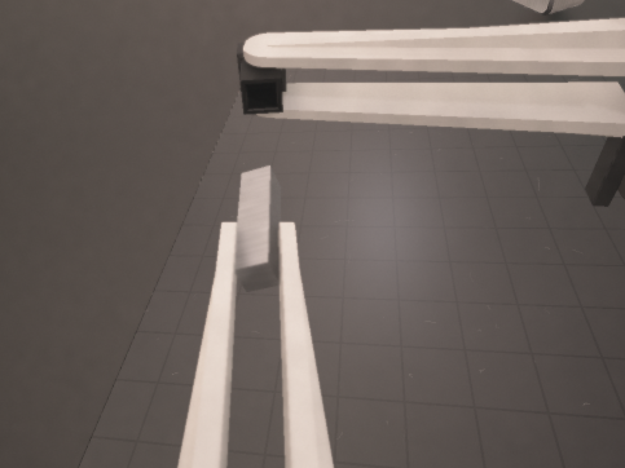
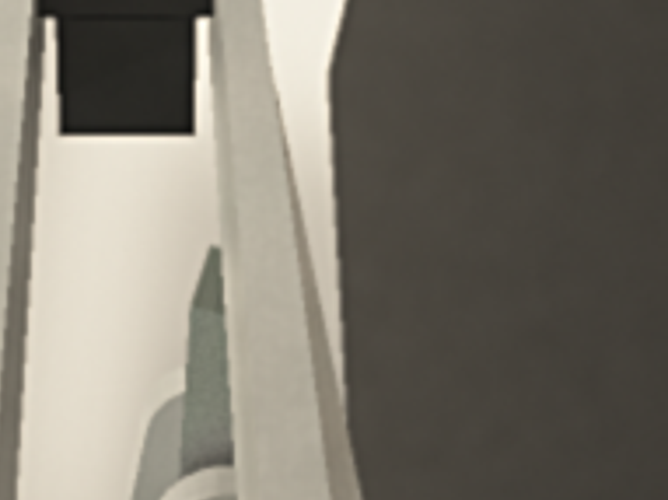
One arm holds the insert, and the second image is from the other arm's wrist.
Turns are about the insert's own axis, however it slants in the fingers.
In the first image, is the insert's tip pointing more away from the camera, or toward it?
Away
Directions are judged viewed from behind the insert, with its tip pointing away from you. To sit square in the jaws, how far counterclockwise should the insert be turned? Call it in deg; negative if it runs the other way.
-21
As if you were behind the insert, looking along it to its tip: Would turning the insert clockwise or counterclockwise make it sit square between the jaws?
Clockwise
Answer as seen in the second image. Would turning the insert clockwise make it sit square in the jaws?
No
